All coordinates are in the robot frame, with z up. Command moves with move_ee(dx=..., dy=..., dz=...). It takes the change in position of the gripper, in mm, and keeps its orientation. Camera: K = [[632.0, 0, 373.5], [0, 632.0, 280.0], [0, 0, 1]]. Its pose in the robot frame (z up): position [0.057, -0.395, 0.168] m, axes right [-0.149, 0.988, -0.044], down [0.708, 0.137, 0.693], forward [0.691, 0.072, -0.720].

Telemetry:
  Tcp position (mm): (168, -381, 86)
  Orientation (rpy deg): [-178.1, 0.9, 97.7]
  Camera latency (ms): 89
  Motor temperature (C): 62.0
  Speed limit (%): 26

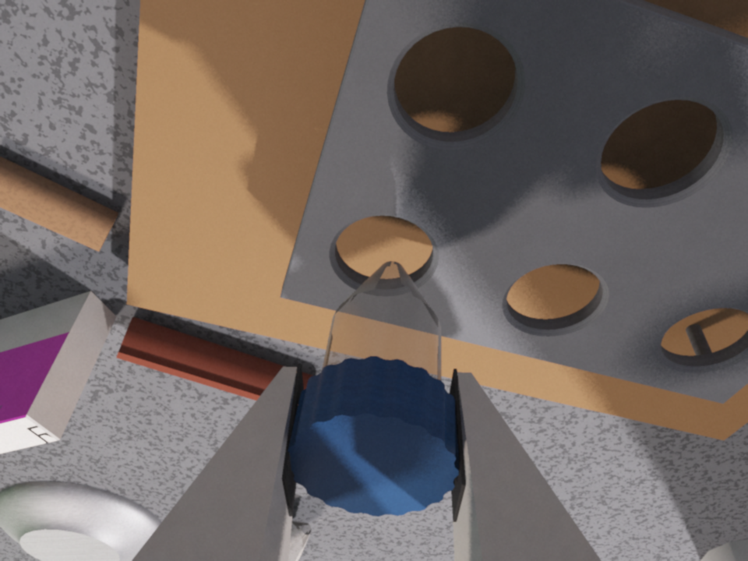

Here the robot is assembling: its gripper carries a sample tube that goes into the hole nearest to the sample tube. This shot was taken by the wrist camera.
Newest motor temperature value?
62.0 C
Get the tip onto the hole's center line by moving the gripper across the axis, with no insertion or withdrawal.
move_ee(dx=0, dy=-2, dz=0)
